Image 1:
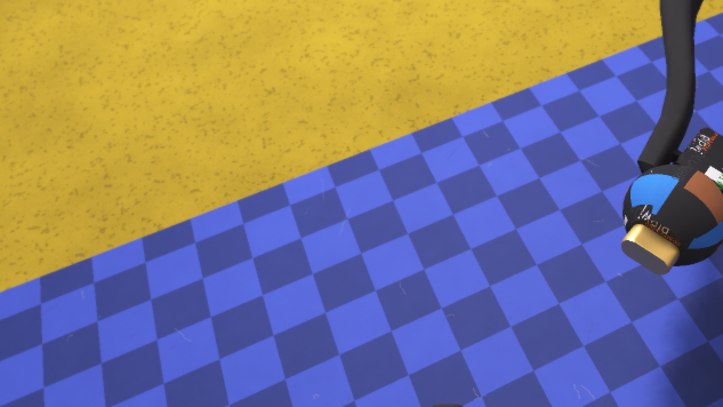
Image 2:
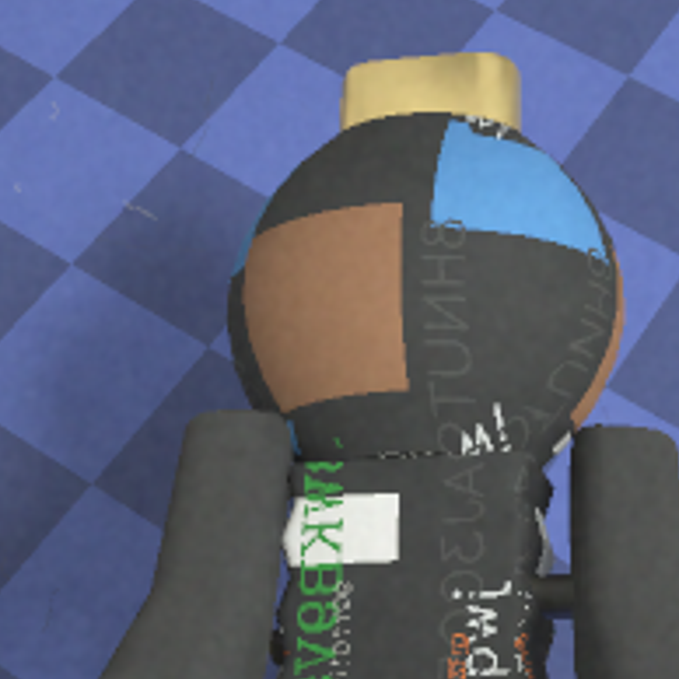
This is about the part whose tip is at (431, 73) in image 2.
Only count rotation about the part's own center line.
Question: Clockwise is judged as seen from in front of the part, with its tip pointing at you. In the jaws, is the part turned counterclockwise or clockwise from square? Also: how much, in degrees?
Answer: 14° clockwise
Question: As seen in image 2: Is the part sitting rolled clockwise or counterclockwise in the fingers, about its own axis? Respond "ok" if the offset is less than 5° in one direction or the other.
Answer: Counterclockwise
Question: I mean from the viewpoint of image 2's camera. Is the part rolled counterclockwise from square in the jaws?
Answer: Yes
